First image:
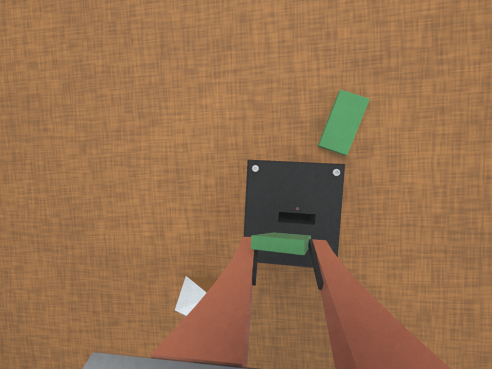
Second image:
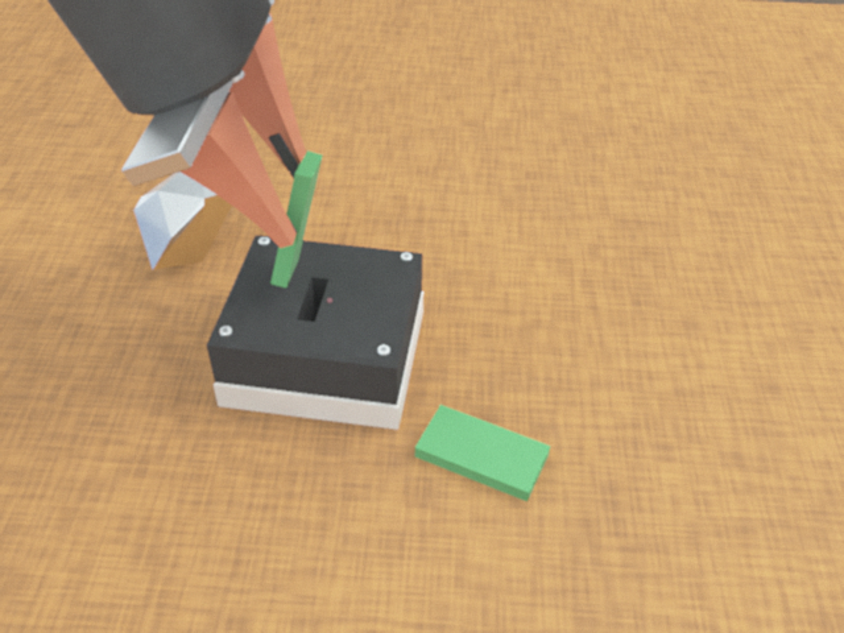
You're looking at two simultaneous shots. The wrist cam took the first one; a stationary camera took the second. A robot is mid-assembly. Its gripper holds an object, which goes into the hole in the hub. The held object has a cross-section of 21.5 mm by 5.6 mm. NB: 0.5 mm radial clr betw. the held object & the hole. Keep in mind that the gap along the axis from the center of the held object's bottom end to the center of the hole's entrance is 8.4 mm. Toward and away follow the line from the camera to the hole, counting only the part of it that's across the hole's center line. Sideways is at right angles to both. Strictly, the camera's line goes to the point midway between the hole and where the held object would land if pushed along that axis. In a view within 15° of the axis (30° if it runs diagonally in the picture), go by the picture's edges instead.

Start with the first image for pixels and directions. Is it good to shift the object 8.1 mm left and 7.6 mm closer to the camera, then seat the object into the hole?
No. That move goes the wrong way. Tilt the object's back end 7.1° right and 18.8° farther from the camera, pivoting on its tip. Roll it 2.2° clockwise, as seen from its back end. Move the object 8.1 mm right and 7.6 mm closer to the camera. Then slide it straight in.
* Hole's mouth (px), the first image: (296, 218)
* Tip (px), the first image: (291, 238)
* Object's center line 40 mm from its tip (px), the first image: (277, 244)
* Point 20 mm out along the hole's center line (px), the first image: (302, 226)
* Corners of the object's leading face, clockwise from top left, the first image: (273, 232), (310, 235), (310, 245), (273, 241)
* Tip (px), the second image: (284, 271)
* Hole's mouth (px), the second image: (313, 298)
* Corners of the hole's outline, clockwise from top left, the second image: (311, 277), (329, 279), (314, 321), (296, 319)
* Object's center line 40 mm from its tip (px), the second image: (307, 170)
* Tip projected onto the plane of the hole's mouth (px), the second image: (287, 289)
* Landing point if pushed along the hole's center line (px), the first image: (290, 234)

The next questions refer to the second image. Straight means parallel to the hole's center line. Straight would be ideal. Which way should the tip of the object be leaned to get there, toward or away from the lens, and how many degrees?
Away from the lens, 10.9°

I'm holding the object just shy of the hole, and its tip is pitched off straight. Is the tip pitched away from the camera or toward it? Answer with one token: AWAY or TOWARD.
TOWARD

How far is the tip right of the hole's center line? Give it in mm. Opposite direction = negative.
-9.0

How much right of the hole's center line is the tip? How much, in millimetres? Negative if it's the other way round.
-9.0
